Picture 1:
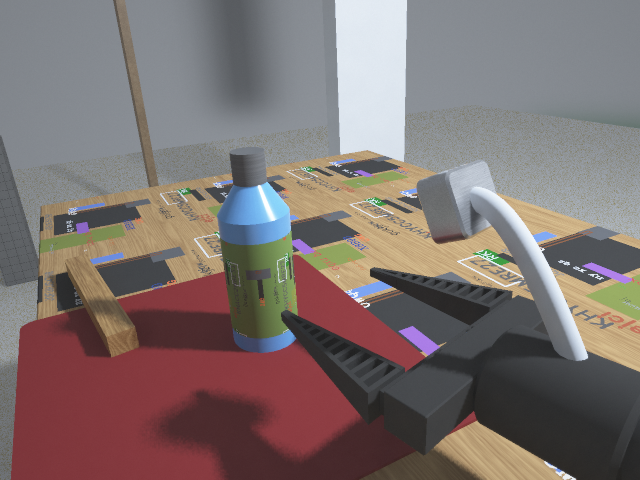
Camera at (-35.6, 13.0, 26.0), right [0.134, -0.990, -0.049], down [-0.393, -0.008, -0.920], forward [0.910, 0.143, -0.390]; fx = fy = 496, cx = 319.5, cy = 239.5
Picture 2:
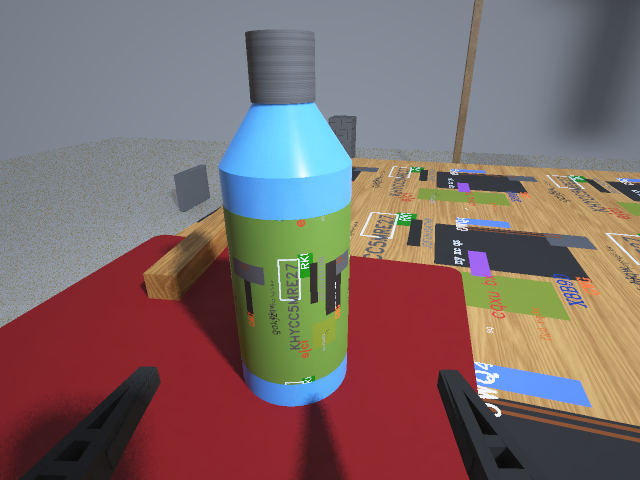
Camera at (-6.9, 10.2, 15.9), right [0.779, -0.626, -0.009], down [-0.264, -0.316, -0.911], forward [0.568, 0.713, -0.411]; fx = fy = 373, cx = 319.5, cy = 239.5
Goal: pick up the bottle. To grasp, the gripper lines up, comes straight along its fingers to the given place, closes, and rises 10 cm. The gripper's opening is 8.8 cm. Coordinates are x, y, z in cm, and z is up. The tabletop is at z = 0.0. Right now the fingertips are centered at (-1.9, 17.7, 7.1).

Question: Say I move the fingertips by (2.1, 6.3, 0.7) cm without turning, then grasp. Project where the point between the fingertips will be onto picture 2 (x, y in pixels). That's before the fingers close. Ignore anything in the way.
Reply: (254, 264)

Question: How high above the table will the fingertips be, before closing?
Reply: 7.8 cm

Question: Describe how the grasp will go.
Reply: A finger catches its edge, and pushes it aside.
